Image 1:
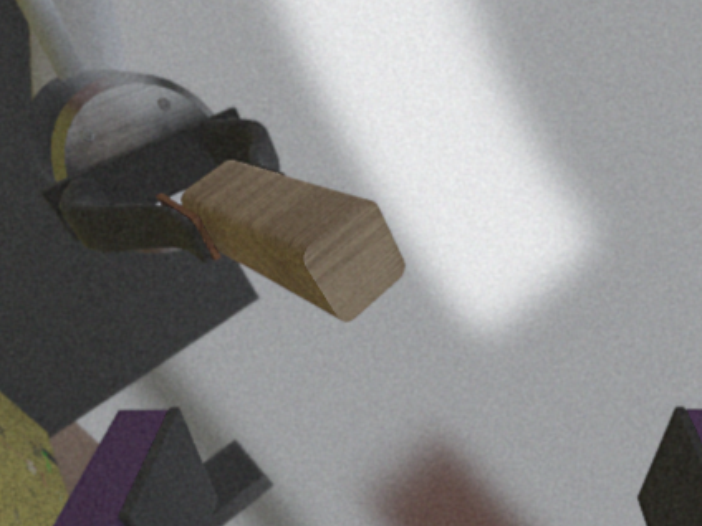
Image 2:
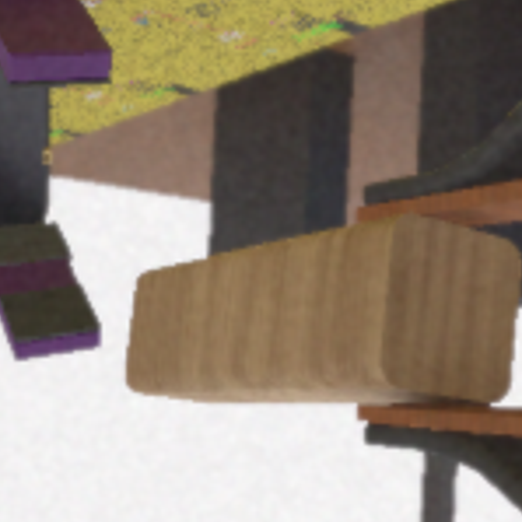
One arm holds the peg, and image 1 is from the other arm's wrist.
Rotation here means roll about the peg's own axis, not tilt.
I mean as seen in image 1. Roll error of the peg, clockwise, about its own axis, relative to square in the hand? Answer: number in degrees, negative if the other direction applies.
-9

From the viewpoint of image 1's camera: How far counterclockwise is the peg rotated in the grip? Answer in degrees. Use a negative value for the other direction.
+9

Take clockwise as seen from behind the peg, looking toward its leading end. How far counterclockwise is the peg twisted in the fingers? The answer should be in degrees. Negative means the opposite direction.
-9
